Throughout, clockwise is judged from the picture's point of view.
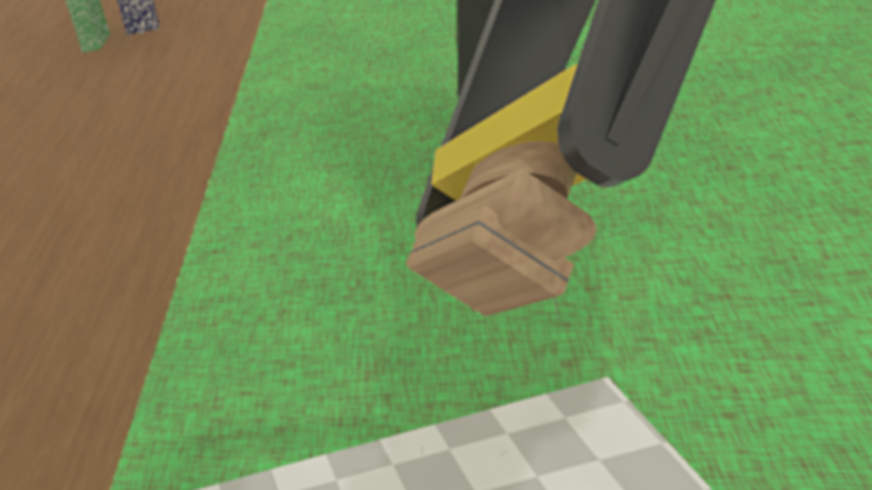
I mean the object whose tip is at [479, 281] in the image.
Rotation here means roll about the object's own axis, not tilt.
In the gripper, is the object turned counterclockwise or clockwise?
clockwise
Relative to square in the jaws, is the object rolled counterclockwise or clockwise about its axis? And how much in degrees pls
clockwise, 3°
